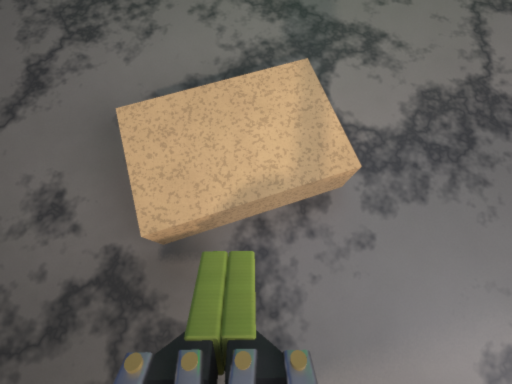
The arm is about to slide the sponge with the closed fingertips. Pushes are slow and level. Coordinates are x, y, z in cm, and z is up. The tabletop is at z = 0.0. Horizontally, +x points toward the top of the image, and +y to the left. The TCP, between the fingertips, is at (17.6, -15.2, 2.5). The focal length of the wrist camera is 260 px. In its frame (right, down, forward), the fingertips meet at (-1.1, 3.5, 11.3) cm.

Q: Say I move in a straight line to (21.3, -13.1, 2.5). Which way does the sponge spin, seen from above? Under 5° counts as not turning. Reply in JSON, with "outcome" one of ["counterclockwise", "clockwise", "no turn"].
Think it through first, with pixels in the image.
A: The push goes from (229, 271) to (188, 191).
In the image, it goes mostly up.
The center of mass is at (236, 150). Projected to the push's height, it's at (235, 141).
The push's line passes left of the center of mass.
Pushing up, left of the center of mass, turns it clockwise.
Answer: {"outcome": "clockwise"}

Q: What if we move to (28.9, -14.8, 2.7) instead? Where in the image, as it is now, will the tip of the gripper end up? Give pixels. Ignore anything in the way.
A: (228, 60)
